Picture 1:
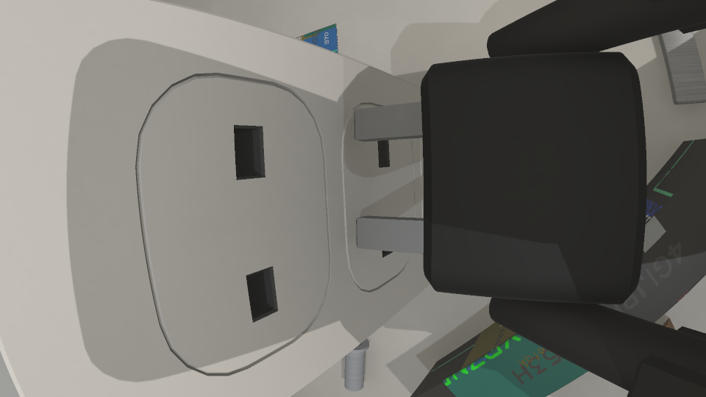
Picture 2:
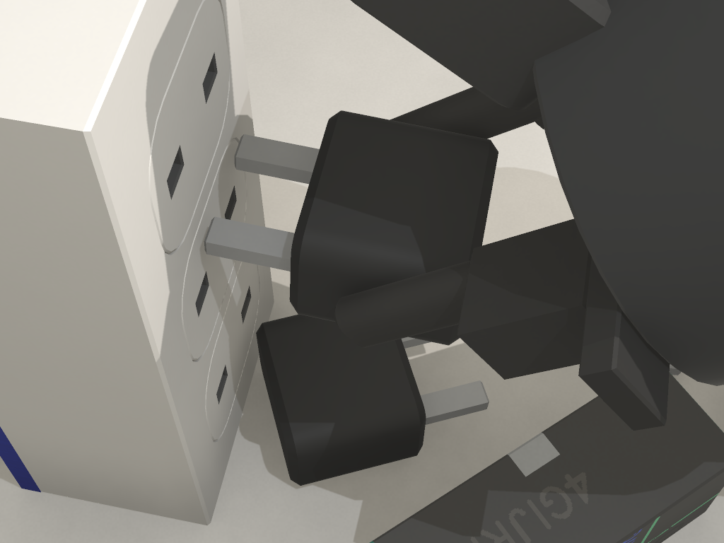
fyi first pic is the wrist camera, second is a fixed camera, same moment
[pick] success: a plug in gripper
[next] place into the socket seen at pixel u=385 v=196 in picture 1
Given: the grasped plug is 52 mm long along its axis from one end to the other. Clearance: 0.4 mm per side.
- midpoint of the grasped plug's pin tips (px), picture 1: [358, 178]
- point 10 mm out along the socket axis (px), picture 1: [423, 196]
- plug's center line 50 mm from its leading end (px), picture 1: [618, 178]
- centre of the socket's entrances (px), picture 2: [216, 249]
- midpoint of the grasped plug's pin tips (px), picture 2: [223, 192]
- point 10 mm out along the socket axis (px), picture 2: [263, 258]
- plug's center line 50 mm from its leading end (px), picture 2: [469, 241]
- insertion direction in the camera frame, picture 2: [-0.98, -0.17, 0.11]
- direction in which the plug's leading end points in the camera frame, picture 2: [-0.98, -0.20, 0.07]
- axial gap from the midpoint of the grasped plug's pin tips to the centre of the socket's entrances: 1.4 mm
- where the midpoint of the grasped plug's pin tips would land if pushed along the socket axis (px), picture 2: [216, 190]
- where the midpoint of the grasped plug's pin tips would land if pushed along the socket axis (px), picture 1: [353, 178]
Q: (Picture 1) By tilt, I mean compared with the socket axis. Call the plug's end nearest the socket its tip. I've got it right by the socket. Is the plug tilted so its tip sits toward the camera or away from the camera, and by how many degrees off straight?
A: Tip toward the camera, 3°
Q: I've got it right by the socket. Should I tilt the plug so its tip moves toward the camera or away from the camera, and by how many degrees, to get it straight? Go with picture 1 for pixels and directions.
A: Tip away from the camera, 3°
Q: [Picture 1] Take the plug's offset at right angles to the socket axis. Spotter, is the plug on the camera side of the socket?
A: Yes
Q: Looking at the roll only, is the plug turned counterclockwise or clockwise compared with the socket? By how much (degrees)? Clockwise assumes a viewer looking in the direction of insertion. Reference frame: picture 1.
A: clockwise, 3 degrees
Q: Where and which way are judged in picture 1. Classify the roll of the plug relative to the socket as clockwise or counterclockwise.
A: clockwise
